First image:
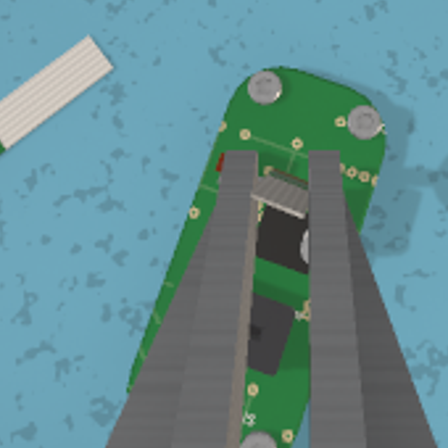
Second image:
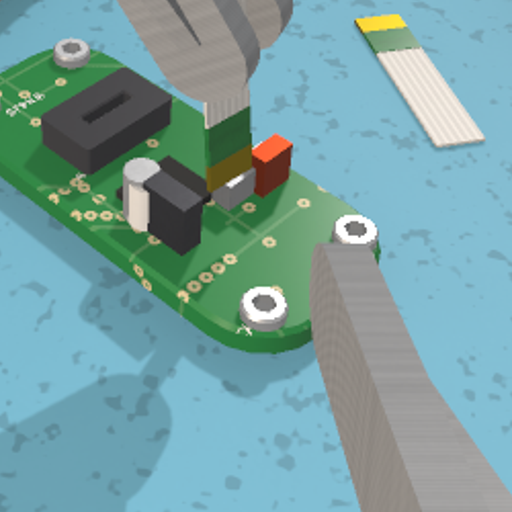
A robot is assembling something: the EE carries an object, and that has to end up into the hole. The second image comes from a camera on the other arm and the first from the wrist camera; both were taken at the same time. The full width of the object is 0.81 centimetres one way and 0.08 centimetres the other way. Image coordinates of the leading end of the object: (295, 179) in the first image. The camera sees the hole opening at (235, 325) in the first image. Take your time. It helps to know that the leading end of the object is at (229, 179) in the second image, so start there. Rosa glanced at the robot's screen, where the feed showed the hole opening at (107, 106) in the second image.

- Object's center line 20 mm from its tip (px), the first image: (285, 192)
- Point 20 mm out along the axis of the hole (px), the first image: (228, 343)
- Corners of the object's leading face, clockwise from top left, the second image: (206, 190), (247, 165), (252, 167), (211, 192)
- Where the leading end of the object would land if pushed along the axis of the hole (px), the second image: (228, 197)
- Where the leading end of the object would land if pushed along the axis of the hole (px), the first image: (294, 179)

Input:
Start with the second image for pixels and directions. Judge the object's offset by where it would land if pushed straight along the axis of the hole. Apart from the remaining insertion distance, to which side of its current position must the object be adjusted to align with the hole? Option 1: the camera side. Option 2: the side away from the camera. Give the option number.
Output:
2

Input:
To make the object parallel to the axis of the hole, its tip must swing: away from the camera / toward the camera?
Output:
Away

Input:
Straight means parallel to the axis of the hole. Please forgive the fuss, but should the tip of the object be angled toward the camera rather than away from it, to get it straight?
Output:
No

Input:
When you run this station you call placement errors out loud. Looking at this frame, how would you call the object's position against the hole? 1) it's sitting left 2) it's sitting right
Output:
2

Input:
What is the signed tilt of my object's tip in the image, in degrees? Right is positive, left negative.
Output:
4.7°

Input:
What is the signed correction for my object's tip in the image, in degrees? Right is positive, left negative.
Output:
-4.7°

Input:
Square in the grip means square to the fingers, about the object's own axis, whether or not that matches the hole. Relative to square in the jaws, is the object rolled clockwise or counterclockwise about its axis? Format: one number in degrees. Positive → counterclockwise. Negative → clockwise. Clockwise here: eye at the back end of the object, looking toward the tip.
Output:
-21.1
